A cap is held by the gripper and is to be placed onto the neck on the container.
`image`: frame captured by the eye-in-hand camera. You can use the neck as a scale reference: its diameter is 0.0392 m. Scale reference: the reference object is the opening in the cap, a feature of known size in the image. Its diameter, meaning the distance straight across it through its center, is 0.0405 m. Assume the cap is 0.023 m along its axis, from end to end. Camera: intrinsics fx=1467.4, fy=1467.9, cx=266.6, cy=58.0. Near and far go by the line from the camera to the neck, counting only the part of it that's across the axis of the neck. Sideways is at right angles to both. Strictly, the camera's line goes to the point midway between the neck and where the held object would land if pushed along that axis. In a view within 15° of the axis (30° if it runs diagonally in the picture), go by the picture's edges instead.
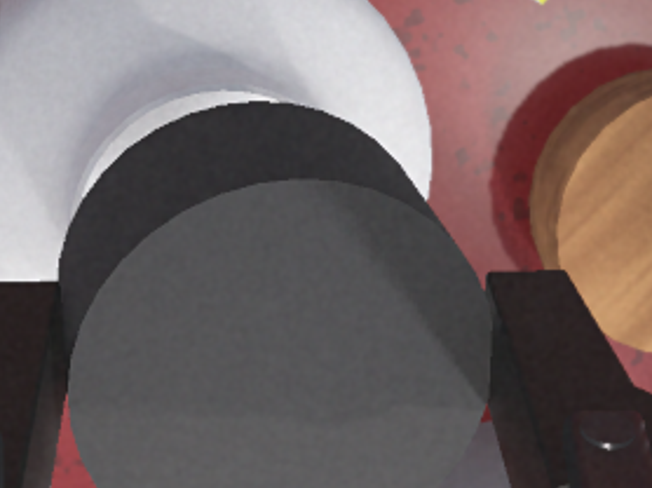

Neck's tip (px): [220, 229]
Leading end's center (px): [248, 279]
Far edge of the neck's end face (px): [273, 348]
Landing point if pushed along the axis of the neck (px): [218, 214]
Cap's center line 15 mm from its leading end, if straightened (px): [271, 330]
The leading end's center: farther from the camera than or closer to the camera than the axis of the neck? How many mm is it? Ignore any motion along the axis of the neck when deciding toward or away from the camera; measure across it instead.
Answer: 2.0 mm closer
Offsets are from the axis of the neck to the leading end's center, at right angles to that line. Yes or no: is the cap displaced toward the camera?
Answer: Yes
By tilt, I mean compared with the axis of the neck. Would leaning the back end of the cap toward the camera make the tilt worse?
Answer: No
